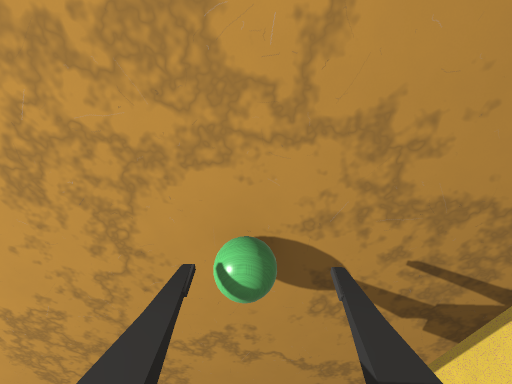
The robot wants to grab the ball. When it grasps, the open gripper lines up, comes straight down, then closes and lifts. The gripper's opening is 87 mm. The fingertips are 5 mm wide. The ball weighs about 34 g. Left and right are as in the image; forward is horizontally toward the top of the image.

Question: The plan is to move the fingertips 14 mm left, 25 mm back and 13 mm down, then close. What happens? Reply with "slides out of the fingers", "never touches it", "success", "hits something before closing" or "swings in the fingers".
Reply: success
